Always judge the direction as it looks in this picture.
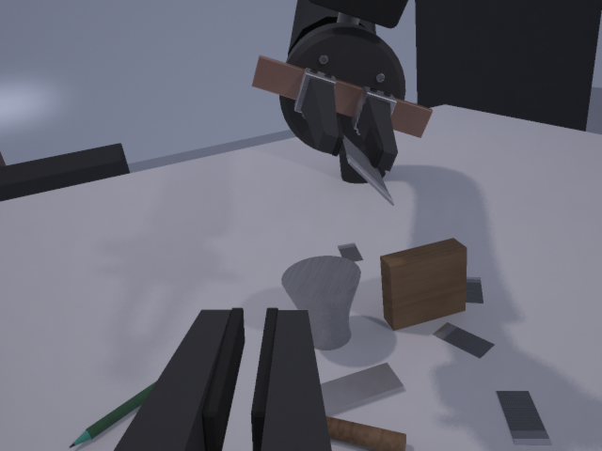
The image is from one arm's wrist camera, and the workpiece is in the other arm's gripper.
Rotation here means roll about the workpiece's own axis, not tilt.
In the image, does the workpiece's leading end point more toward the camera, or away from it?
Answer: toward
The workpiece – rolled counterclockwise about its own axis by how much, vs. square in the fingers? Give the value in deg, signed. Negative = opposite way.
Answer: -26.7
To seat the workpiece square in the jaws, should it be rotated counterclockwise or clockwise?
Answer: counterclockwise
